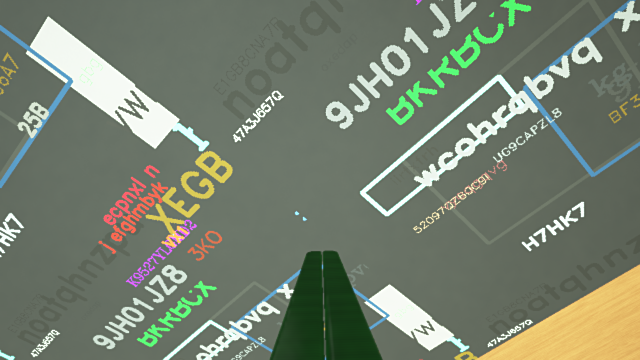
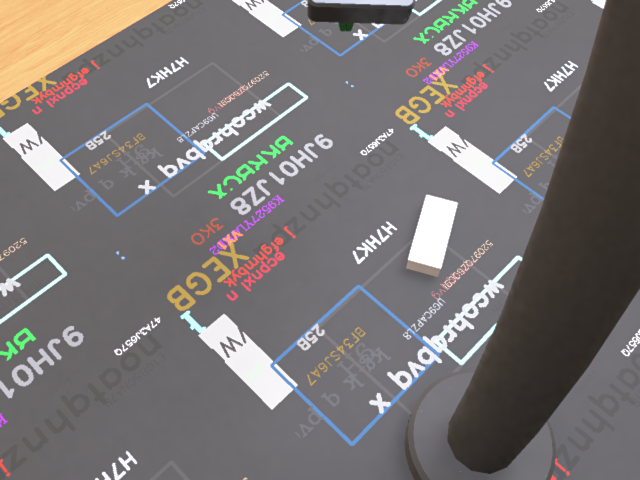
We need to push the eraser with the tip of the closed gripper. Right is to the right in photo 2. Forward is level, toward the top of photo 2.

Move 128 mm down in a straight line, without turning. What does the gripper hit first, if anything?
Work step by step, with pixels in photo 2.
Path of the gripper's tip: (345, 28) to (337, 150)
Height above the table: 122 mm to -6 mm
After 123 mm, a finger hits the table at (337, 149).
Answer: The table
